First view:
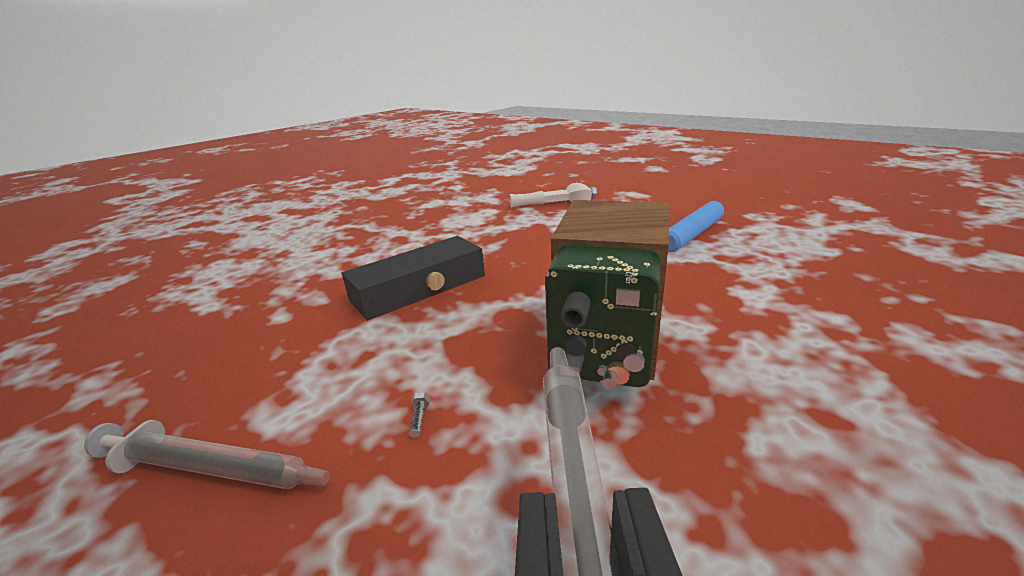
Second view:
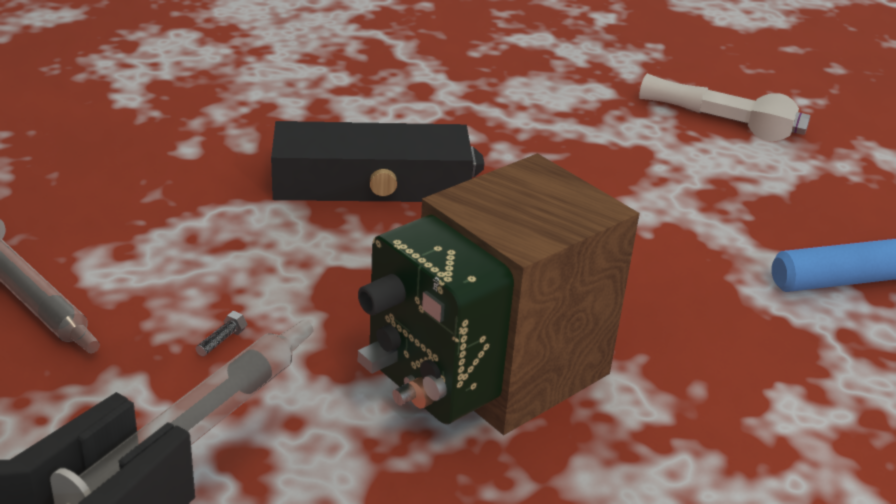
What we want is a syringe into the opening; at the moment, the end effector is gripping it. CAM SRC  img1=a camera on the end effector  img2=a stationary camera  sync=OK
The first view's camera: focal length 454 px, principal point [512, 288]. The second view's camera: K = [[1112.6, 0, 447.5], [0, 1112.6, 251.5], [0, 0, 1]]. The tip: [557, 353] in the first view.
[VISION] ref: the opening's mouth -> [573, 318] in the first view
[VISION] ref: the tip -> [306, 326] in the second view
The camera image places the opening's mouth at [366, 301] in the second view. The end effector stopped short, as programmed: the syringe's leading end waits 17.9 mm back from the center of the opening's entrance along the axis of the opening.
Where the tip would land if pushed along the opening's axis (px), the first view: [569, 319]
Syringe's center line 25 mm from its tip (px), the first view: [566, 416]
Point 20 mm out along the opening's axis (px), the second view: [302, 329]
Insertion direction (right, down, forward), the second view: [0.76, -0.33, 0.56]
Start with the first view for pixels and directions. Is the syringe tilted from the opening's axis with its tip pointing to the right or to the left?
Left
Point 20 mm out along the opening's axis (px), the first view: [559, 356]
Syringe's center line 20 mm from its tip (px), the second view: [254, 367]
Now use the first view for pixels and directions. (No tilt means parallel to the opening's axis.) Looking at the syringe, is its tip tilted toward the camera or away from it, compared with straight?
away
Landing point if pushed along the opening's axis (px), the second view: [363, 301]
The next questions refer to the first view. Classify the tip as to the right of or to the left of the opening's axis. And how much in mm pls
1 mm left
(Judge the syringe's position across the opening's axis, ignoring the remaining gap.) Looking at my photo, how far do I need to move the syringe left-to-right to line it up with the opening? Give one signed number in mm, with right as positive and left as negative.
+1 mm
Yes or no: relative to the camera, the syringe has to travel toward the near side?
Yes
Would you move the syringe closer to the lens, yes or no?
Yes
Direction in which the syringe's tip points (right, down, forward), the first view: [0.00, -0.46, 0.89]
